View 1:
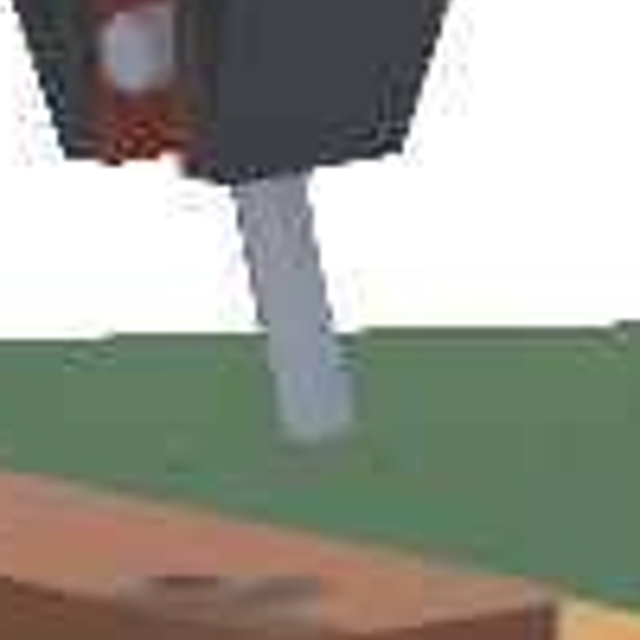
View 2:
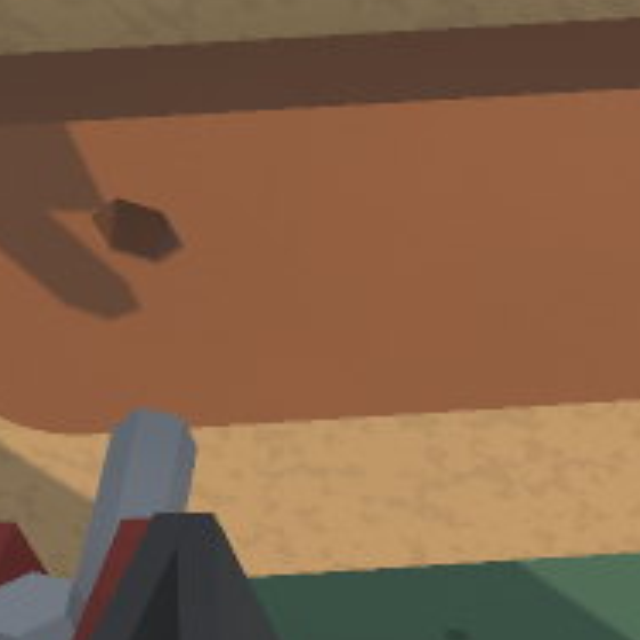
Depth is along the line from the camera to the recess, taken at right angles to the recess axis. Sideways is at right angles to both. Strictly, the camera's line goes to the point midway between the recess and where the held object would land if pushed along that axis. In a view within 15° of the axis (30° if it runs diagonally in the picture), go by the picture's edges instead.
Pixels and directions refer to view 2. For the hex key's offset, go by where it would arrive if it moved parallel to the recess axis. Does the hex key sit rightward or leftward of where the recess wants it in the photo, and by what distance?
Rightward, 5.7 mm
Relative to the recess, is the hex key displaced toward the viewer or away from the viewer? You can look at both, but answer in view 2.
Away from the viewer
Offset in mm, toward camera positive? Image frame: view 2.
-10.2 mm
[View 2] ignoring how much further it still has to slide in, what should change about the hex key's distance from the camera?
make it closer
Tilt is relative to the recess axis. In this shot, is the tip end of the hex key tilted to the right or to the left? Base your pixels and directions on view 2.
It's tilted to the left.
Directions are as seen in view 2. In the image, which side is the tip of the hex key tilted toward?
Left
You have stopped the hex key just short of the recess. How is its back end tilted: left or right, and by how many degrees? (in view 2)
Right, 3°
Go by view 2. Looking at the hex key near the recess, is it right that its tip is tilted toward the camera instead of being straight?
No
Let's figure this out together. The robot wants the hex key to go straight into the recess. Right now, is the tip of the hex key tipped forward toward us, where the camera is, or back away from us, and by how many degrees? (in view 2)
Back away from us, 13 degrees.
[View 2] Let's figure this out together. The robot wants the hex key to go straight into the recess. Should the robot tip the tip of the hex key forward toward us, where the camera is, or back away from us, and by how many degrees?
Forward toward us, 13 degrees.
